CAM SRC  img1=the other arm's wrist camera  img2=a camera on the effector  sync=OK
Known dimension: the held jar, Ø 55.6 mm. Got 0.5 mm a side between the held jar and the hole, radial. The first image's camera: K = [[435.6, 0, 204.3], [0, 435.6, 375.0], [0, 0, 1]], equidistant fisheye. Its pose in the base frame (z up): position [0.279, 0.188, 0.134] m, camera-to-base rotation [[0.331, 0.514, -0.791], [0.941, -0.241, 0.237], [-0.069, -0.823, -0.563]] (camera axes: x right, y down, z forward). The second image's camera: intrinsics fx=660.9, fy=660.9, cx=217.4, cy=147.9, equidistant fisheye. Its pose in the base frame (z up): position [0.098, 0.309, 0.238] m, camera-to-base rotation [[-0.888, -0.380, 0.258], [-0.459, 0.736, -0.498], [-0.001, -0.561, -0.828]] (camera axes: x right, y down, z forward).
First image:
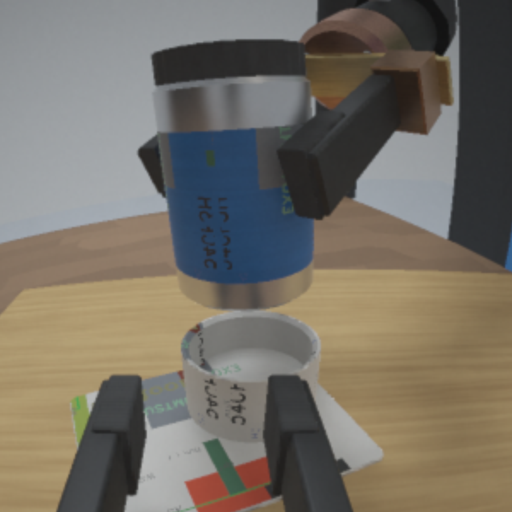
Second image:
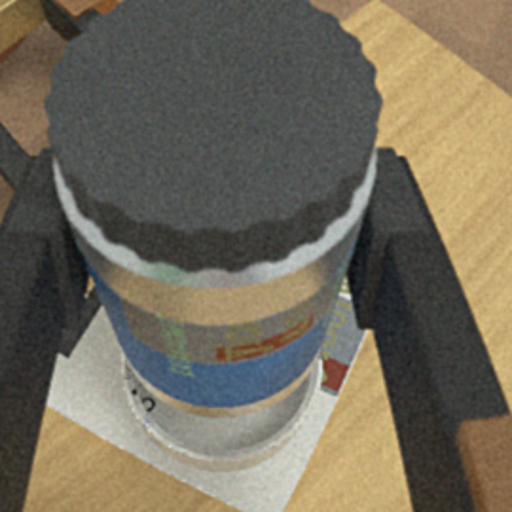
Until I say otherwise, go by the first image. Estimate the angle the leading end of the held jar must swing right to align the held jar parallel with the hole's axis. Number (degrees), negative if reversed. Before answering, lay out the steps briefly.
Leading end at (245, 280)
50 mm back along its center line: (237, 161)
If it were straight, that would be at (240, 160)
The difference has a component of 3.2 px left
At about 2.7 px/mm, that's 3.2 / 2.7 = 1.2 mm
Its upper end leans asin(1.2 / 50) = 1° that way, so its leading end points right
So: -1

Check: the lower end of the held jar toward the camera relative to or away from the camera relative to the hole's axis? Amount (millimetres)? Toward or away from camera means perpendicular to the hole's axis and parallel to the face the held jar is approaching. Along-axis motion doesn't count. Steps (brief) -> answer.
The first image: leading end at (245, 280), hole at (250, 340)
The second image: leading end at (221, 322), hole at (221, 361)
Let g be the gap along the axis, d the offset away from the first image's camera, and s the offset to the right in the first image
s ≈ -1.6 mm
In the first image it looks 25.0 mm out along the axis: 0.87 g + 0.5 d = 25.0
In the second image it looks 10.8 mm out along the axis: 0.27 g - 0.74 d - 0.62 s = 10.8
Solving: g = 30.1 mm, d = -2.3 mm
So: toward, 2.3 mm

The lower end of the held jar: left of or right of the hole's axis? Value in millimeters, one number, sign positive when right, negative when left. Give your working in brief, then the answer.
Leading end at (245, 280), hole at (250, 340)
Gap along the axis ≈ 30.2 mm
Pushed straight in, it lands at (247, 343)
Its miss has a component of 3.5 px left
Scale that way ≈ 2.22 px/mm
Offset = 3.5 / 2.22 = 1.6 mm
So: -1.6

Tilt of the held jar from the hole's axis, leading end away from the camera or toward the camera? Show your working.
If it were straight, the held jar would be seen about 68° from end-on
It's seen about 64° from end-on
Its upper end leans 68 - 64 = 4° toward the camera, so its leading end points away from the camera
So: away
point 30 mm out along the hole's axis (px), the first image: (249, 279)
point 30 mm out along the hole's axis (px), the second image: (222, 331)
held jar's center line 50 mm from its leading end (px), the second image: (217, 228)
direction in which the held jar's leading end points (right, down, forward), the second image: [0.02, 0.61, 0.79]
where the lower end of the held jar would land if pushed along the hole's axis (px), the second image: (221, 353)
